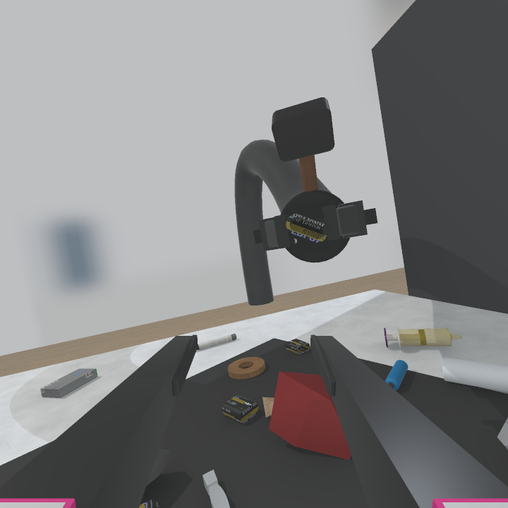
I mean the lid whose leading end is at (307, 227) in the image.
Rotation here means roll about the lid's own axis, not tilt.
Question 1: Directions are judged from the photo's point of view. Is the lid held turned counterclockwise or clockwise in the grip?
clockwise
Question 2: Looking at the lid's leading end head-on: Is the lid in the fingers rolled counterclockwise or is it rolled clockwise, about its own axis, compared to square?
clockwise
